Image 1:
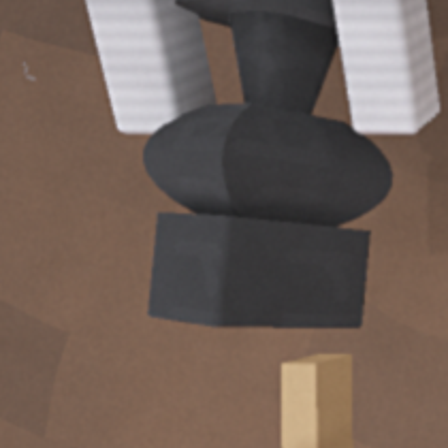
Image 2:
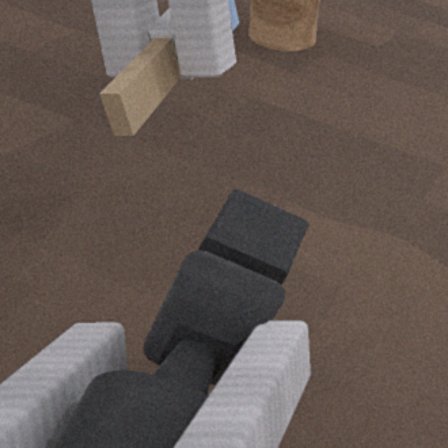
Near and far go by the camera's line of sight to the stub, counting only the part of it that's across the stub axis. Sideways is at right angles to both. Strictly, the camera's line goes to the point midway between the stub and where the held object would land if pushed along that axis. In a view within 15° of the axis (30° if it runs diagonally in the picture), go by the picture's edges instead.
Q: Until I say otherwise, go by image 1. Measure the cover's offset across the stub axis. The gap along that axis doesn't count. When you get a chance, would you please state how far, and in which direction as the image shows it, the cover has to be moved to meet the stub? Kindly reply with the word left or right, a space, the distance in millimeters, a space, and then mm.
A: right 5 mm
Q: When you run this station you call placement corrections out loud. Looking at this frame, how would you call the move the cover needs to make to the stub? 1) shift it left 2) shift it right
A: 2
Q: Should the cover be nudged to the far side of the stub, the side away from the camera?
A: No
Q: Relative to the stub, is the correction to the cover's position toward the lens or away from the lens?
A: Toward the lens
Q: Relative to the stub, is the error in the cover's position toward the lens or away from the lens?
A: Away from the lens
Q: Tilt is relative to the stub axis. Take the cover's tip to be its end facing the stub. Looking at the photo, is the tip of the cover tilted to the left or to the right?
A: To the left.
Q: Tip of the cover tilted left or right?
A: Left
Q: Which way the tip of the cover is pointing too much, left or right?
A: It points too much to the left.
